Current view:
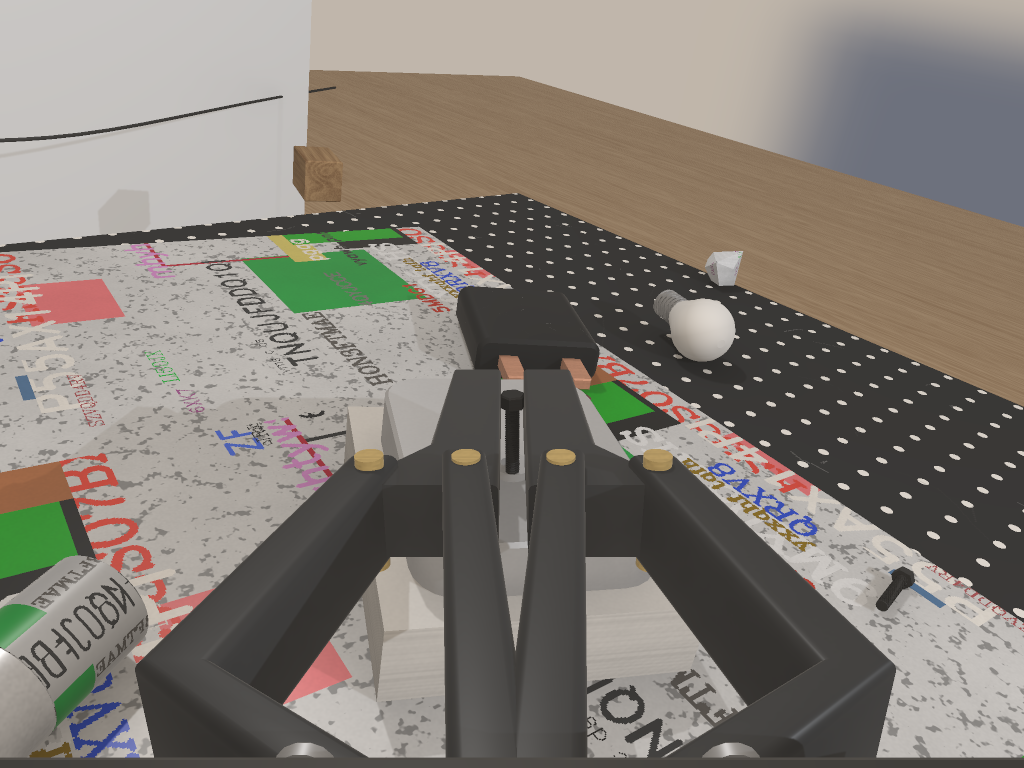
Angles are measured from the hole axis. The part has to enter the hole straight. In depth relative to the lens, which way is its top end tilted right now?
Away from the lens
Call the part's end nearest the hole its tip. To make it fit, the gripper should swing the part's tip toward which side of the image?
Left
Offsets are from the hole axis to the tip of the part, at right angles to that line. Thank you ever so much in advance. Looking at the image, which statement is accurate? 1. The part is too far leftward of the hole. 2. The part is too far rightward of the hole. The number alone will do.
2
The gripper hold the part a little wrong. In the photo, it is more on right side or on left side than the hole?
Right side
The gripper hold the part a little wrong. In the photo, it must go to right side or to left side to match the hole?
Left side
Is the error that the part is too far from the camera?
No
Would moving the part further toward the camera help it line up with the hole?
No
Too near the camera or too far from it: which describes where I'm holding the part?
Too near the camera.
